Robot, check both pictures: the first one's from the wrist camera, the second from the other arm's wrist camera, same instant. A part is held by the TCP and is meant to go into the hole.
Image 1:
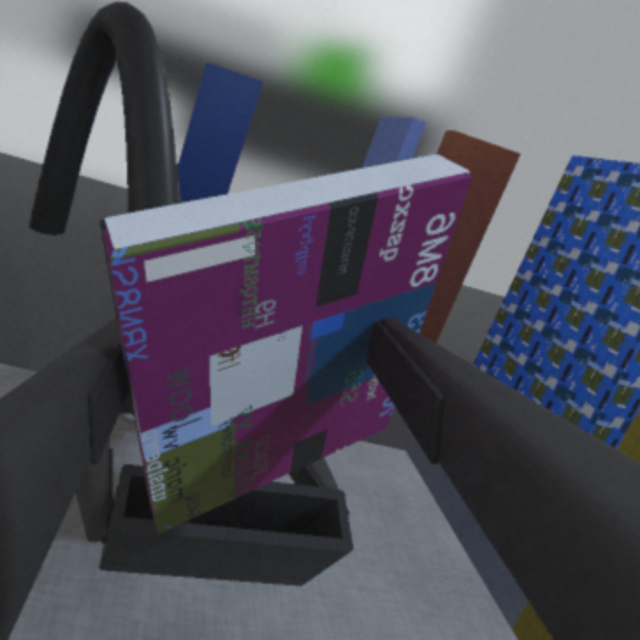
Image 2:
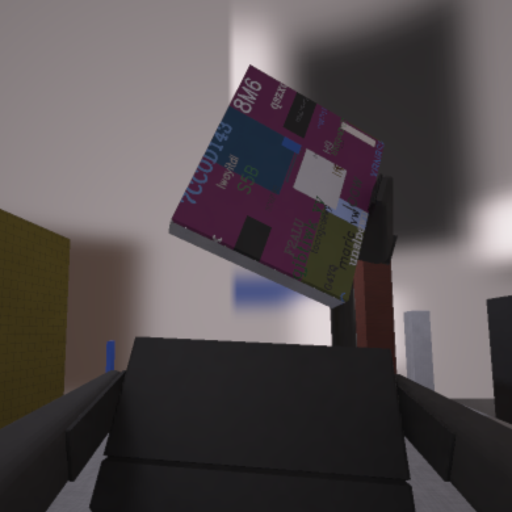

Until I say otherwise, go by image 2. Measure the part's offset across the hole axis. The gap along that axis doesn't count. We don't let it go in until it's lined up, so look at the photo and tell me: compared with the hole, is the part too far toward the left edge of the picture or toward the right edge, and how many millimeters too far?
Toward the left edge, 2.5 mm
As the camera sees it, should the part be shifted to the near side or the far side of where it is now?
the far side
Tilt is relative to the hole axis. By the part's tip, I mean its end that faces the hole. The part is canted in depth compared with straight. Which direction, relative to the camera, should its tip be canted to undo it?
Toward the camera
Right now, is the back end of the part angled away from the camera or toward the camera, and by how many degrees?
Toward the camera, 7 degrees
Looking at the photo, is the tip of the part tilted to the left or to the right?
To the left.
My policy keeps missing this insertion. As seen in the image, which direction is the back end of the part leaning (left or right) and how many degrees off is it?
Right, 14 degrees
